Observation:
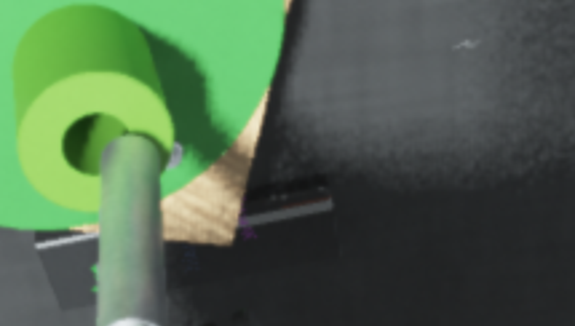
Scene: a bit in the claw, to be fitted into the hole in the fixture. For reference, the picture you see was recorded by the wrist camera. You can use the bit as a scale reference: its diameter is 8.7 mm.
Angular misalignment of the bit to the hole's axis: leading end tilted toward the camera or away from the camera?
Toward
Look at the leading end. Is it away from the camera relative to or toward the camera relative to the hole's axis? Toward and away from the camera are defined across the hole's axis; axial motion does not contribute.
Away
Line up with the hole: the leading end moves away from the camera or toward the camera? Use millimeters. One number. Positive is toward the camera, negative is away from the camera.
2.3
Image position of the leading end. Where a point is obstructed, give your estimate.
(130, 157)
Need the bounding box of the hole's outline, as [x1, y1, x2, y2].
[60, 112, 131, 175]
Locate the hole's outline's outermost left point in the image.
(61, 151)
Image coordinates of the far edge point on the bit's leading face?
(134, 176)
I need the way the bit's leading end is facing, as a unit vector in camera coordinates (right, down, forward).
[-0.03, -0.43, 0.90]
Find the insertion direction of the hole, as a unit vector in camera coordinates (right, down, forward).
[-0.13, -0.35, 0.93]
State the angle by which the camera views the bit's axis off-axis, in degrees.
33
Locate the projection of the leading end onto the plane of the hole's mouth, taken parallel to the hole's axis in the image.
(129, 151)
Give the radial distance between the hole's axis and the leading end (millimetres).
5.1
